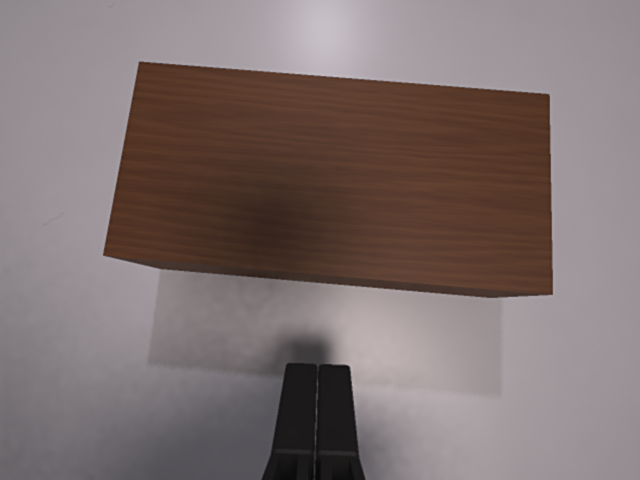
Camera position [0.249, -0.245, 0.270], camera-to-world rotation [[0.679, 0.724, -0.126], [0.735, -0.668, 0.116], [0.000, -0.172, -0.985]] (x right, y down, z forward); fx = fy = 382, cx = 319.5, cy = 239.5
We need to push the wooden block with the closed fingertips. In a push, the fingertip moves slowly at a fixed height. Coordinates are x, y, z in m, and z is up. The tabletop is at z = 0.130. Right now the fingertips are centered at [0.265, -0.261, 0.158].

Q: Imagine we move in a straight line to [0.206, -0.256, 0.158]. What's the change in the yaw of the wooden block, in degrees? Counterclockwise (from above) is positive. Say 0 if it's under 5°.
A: -17
